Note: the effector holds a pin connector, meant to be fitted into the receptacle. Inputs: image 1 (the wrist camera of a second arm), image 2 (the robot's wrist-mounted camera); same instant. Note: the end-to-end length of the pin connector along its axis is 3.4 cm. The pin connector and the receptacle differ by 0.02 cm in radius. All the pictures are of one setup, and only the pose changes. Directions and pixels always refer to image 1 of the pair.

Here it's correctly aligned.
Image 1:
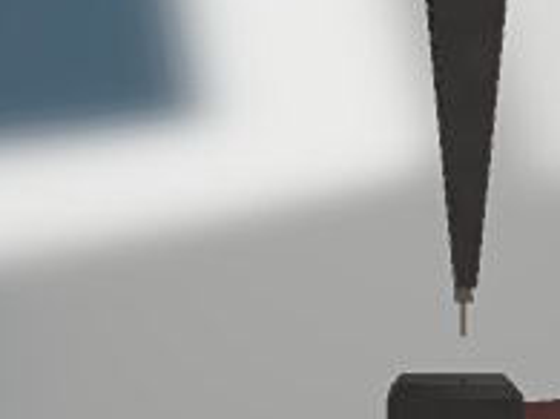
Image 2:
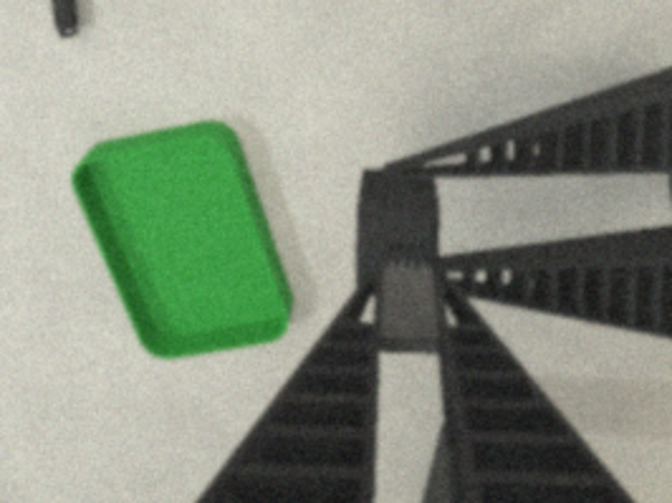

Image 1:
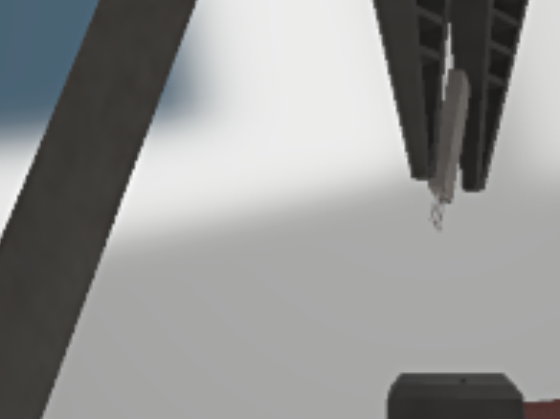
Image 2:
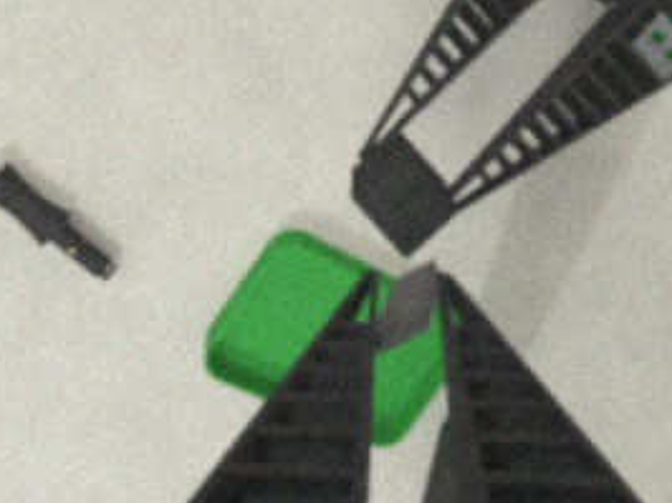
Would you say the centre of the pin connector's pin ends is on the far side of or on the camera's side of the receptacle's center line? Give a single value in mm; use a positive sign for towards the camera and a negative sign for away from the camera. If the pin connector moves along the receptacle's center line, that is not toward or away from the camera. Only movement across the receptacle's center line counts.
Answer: -4.2

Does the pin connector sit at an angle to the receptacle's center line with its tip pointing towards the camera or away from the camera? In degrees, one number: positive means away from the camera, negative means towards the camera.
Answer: -8.4
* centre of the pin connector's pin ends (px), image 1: (435, 225)

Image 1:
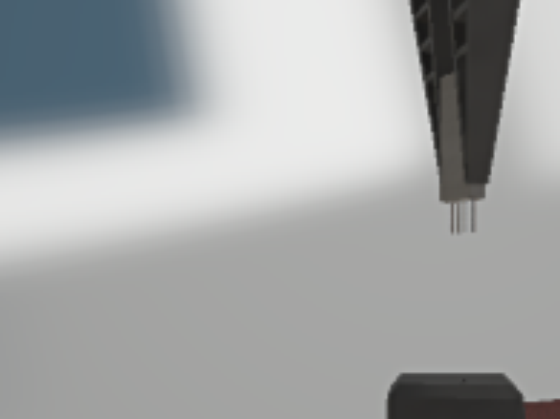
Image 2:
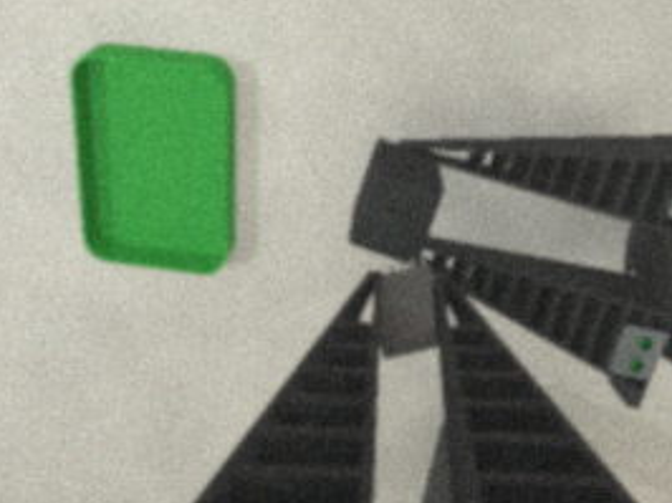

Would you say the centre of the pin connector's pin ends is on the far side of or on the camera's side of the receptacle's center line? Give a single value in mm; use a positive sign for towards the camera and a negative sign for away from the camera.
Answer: 0.0

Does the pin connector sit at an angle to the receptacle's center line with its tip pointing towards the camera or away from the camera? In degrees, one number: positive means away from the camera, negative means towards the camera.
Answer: 0.0
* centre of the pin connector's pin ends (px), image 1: (462, 232)

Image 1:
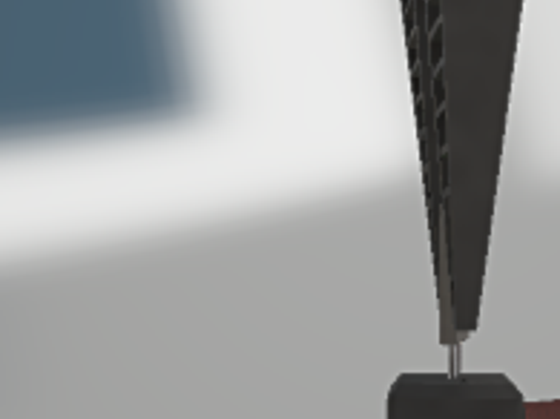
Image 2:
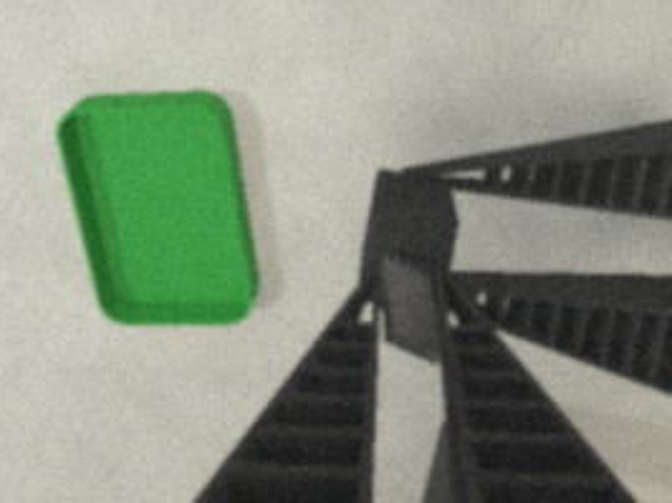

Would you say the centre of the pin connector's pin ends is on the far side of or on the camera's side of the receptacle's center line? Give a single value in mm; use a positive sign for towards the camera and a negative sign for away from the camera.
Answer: -3.7

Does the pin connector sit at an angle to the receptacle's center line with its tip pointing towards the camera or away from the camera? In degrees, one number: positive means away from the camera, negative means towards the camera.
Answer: 3.4
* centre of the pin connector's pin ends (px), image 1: (454, 375)

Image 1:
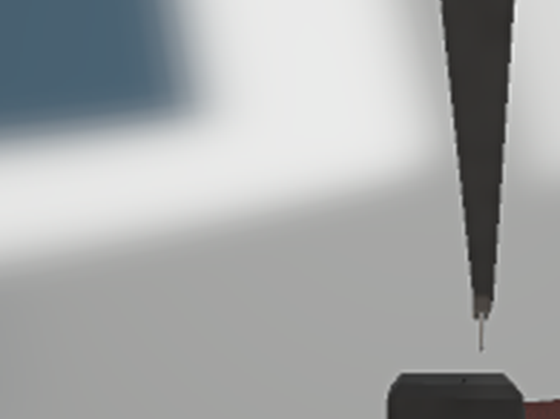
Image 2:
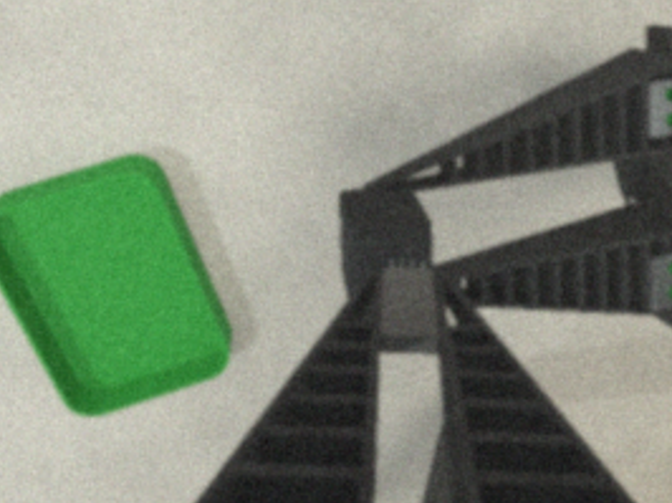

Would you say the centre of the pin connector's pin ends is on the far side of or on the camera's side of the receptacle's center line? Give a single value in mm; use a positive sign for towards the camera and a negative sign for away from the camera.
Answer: 0.1

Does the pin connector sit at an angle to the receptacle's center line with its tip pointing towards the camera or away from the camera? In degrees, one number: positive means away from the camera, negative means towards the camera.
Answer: -10.3
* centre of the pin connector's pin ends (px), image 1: (482, 349)
